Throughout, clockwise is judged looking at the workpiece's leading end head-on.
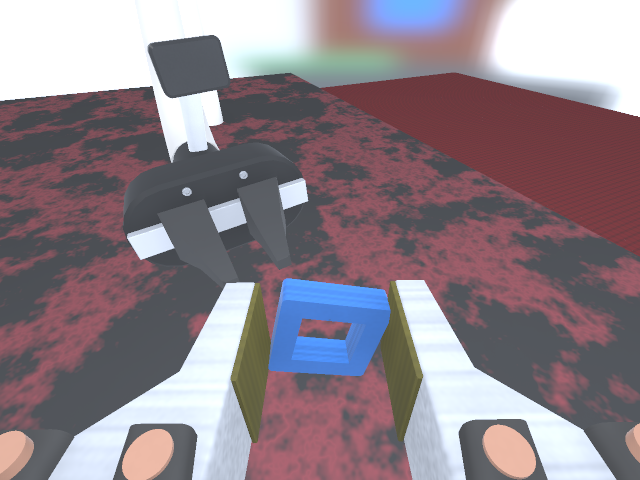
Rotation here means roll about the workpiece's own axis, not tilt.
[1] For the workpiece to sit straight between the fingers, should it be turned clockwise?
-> Yes
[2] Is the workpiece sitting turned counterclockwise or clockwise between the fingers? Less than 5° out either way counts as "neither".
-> Counterclockwise
